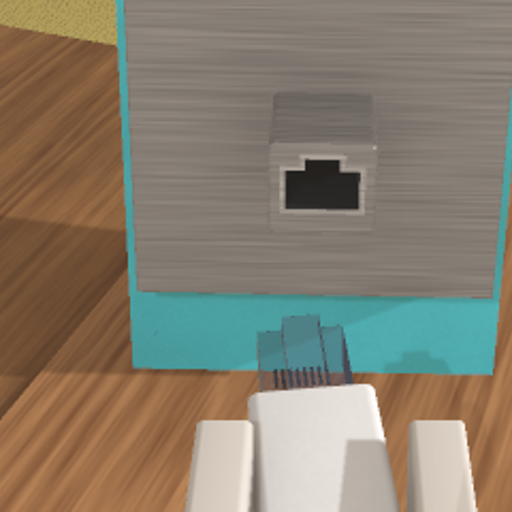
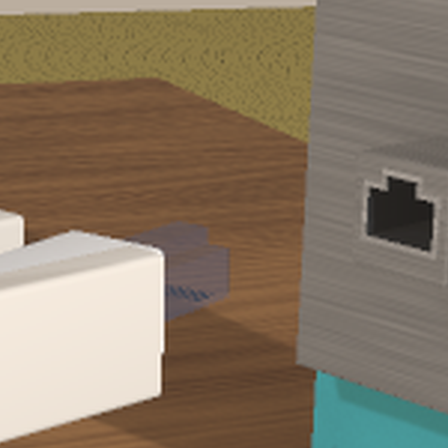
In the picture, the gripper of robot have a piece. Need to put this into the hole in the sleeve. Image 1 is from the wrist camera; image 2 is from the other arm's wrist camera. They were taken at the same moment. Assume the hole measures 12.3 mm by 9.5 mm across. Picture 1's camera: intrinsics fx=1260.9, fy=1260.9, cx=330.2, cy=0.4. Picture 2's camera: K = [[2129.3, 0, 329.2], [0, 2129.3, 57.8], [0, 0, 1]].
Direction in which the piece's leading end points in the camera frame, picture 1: [-0.12, -0.43, 0.90]
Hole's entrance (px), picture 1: (322, 190)
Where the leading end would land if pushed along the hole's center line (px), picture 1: (305, 194)
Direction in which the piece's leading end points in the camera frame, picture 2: [0.57, -0.15, 0.81]

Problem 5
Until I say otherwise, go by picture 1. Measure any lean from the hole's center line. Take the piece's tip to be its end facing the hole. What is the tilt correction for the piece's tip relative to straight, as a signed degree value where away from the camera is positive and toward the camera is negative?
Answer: +2°

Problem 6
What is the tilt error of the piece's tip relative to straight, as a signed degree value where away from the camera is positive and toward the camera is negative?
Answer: -2°
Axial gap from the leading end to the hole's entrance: 39 mm

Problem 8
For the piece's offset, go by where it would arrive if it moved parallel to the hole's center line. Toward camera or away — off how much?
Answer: 1 mm away from the camera.

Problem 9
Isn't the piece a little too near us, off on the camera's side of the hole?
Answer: No
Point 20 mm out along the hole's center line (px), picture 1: (321, 261)
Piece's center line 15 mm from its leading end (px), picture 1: (311, 427)
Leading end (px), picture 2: (193, 264)
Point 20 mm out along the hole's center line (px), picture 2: (305, 240)
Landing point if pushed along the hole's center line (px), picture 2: (384, 220)

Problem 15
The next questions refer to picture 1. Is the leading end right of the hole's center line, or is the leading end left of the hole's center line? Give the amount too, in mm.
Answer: 3 mm left

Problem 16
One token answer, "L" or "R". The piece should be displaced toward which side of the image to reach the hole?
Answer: R
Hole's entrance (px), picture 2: (399, 219)
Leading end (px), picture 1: (299, 346)
